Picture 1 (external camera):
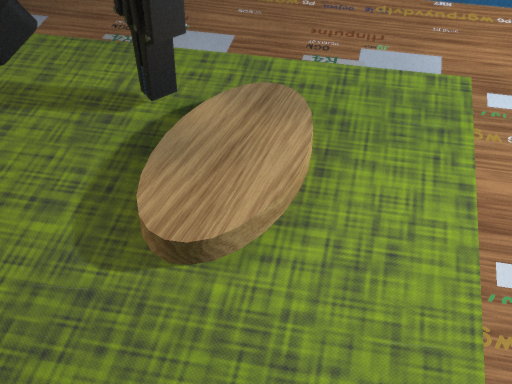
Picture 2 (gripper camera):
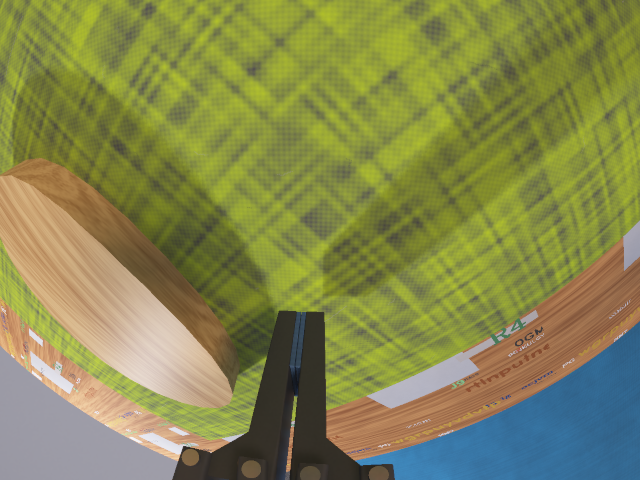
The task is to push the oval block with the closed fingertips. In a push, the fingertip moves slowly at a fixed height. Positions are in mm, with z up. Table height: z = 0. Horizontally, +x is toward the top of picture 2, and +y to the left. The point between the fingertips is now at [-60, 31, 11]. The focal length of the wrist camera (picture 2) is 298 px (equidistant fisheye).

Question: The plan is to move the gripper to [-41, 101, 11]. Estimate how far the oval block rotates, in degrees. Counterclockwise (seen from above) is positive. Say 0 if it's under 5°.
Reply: 12

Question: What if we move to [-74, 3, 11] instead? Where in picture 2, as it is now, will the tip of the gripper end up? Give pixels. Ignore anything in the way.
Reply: [375, 354]

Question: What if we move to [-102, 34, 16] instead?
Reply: [298, 395]

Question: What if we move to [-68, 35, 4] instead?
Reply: [295, 330]

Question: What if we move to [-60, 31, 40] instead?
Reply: [294, 403]

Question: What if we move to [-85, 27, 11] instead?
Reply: [313, 367]
